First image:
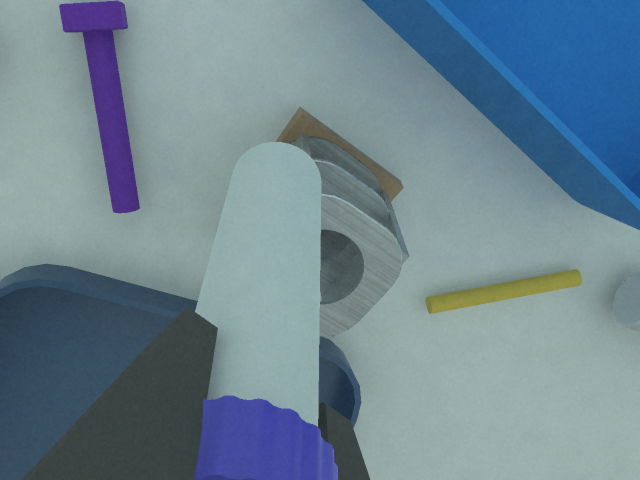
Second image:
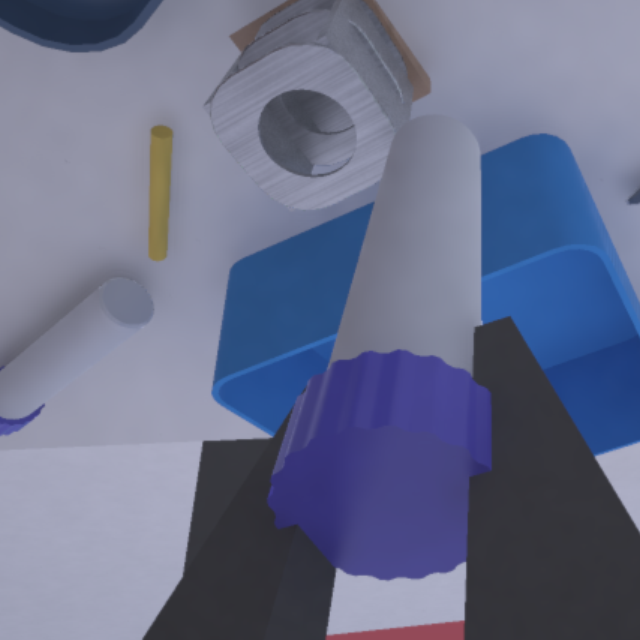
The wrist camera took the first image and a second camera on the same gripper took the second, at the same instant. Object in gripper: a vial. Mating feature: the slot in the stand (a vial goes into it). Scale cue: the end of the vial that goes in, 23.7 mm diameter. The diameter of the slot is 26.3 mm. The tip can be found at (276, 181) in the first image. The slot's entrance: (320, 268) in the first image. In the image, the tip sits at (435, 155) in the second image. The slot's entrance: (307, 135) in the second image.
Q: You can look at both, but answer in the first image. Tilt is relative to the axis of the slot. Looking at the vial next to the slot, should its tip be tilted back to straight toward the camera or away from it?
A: Its tip should be tilted back away from the camera.

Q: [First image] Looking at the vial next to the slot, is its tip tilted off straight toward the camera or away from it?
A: Its tip is tilted off toward the camera.

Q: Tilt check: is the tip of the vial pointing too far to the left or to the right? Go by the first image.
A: right

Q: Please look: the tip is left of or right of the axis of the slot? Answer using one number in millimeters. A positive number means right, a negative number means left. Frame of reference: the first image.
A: -11.0

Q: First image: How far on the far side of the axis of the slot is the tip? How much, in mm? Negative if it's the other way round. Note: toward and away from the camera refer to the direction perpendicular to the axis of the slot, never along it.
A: -32.7
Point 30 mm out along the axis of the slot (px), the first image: (326, 326)
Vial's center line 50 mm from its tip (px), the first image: (261, 292)
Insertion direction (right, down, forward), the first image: [-0.05, -0.48, 0.88]
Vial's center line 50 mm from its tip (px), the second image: (421, 260)
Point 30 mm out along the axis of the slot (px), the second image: (285, 194)
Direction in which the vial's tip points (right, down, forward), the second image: [0.01, -0.51, 0.86]
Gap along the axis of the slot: 8.9 mm
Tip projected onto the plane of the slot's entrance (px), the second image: (436, 140)
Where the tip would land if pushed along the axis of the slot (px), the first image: (277, 169)
